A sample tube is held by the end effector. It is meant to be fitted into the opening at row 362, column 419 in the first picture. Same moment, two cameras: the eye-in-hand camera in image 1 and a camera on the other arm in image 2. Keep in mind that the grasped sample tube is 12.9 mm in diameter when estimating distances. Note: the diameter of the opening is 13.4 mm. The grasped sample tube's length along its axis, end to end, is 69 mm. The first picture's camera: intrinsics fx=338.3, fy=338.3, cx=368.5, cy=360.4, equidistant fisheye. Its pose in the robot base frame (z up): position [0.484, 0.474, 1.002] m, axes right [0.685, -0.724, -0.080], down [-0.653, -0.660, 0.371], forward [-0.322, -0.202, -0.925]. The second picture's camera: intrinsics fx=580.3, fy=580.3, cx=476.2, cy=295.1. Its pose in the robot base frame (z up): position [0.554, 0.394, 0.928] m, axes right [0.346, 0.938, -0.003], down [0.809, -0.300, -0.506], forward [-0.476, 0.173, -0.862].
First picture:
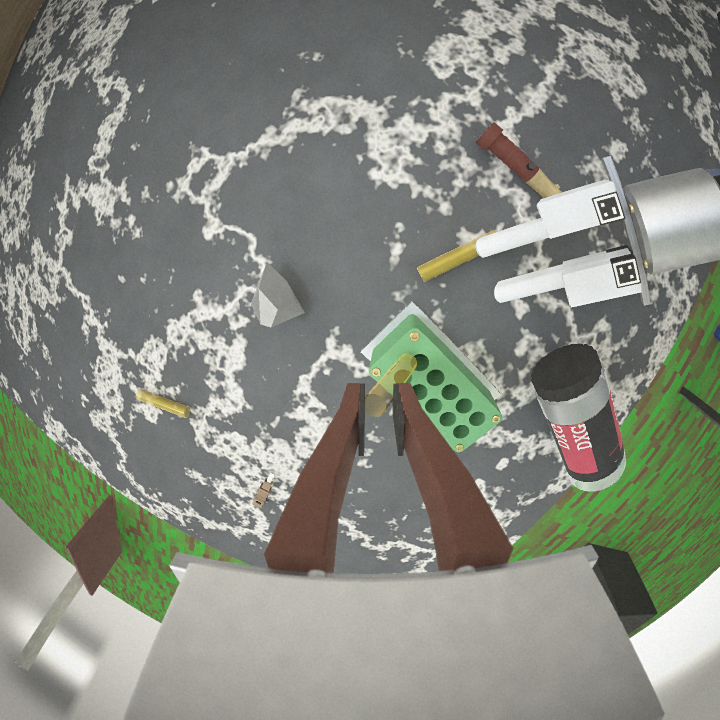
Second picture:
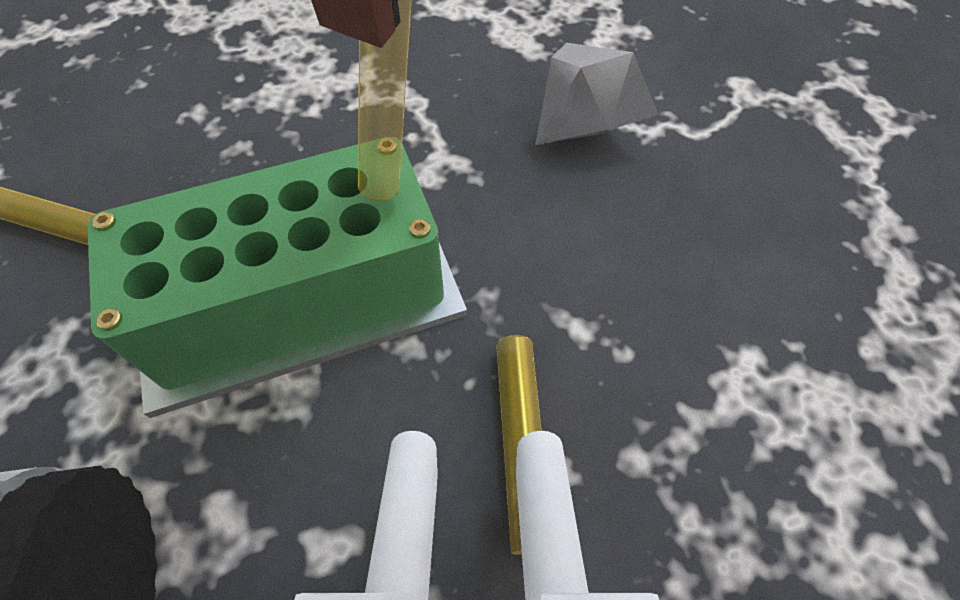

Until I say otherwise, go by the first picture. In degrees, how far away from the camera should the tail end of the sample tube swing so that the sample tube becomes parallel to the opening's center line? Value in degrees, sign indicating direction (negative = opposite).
+5
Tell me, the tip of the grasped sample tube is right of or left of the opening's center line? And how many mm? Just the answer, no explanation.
Left, 8.0 mm
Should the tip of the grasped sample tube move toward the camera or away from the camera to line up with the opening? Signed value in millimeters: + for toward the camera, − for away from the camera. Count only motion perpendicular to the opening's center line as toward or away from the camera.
-4.4
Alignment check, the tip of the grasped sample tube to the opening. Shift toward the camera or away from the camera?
Away
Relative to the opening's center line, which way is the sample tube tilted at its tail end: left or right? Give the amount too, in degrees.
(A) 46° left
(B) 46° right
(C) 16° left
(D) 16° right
C
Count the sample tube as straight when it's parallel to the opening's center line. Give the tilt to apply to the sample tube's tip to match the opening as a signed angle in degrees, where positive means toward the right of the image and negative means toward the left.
-16°
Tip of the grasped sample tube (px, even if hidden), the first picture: [408, 361]
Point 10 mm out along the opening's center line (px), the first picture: [420, 368]
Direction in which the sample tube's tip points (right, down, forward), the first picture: [0.35, -0.32, 0.88]
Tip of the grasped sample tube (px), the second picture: [378, 190]
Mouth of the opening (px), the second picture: [359, 219]
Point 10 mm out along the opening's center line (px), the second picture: [354, 199]
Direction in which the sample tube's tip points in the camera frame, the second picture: [-0.15, 0.69, 0.71]
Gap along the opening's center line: 6.8 mm
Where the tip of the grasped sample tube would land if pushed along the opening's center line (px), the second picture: [381, 203]
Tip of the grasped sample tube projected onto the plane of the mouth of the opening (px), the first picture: [408, 358]
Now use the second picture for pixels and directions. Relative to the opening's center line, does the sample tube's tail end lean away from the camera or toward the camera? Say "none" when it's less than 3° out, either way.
Away
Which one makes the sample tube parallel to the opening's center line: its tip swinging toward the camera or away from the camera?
Away
